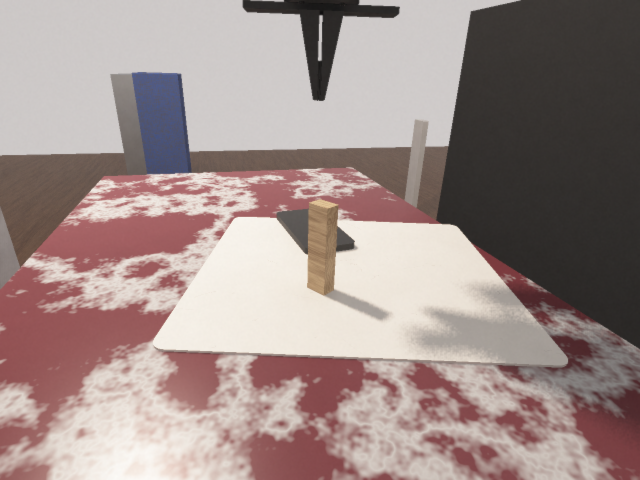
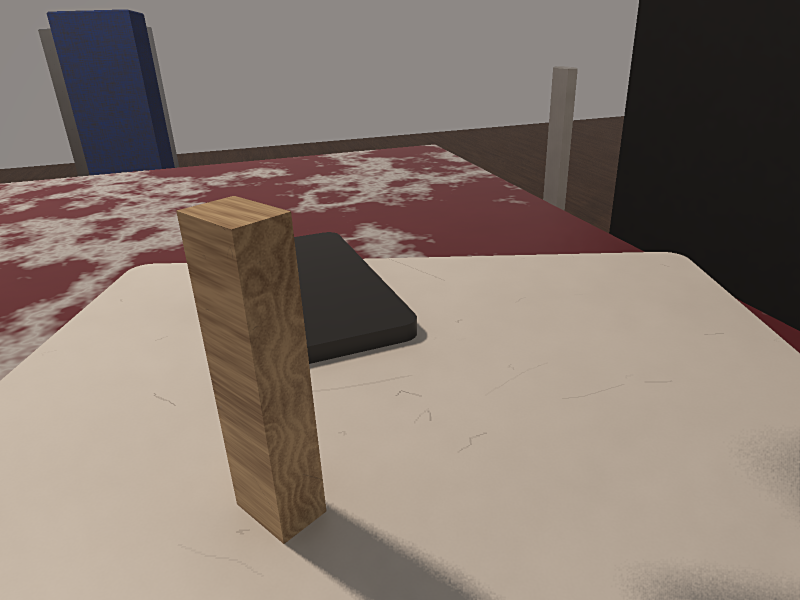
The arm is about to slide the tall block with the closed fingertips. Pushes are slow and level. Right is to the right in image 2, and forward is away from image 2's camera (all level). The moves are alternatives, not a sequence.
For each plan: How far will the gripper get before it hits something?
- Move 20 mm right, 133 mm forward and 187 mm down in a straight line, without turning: About 214 mm
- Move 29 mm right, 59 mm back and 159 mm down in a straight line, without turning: About 96 mm
